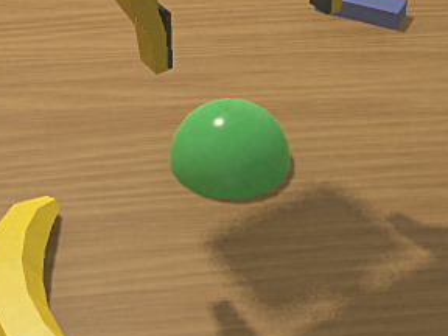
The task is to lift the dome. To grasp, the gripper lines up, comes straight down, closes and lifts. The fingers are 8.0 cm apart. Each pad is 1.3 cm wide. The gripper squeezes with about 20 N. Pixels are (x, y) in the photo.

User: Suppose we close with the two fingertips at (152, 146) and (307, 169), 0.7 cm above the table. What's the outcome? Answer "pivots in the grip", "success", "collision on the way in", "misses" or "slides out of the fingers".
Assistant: success
